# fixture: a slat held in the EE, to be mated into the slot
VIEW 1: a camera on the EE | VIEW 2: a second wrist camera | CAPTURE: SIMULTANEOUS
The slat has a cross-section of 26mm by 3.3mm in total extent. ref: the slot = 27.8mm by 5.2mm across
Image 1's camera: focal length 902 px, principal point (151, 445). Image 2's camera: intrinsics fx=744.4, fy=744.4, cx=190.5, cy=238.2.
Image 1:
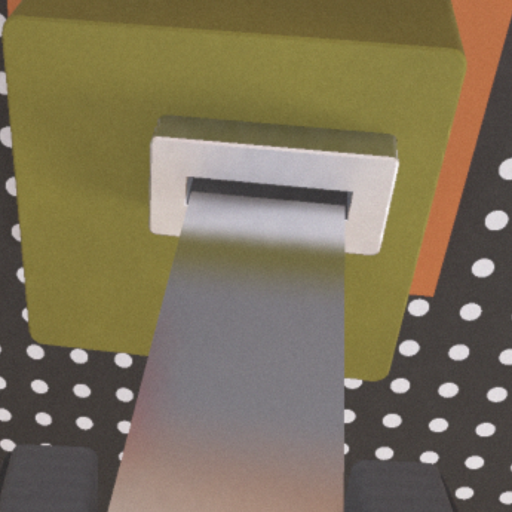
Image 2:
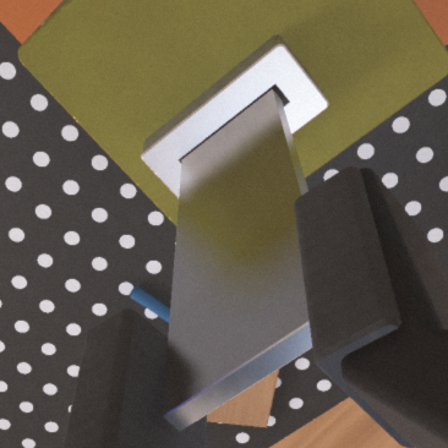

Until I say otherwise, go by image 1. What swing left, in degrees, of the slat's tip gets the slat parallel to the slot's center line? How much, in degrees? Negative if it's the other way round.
0.0
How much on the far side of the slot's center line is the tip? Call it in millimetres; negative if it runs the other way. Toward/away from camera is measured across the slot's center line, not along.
0.9
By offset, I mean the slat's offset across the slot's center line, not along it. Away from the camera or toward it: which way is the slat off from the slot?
away
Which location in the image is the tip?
(266, 206)
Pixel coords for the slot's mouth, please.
(267, 198)
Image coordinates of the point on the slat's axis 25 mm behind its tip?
(255, 287)
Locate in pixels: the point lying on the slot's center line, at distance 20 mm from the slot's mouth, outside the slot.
(259, 261)
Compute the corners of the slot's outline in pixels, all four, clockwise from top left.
(187, 177), (352, 192), (346, 220), (185, 205)
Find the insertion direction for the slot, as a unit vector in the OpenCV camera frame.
[0.16, -0.68, 0.72]
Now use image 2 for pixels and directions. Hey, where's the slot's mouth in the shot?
(233, 131)
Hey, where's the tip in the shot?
(230, 130)
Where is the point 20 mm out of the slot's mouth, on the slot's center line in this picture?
(236, 165)
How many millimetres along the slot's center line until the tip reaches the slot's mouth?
1.1 mm
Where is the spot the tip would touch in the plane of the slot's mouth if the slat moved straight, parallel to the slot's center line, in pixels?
(230, 128)
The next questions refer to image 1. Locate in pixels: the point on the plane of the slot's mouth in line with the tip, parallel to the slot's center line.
(266, 203)
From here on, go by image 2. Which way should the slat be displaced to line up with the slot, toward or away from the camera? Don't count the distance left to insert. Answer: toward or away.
away
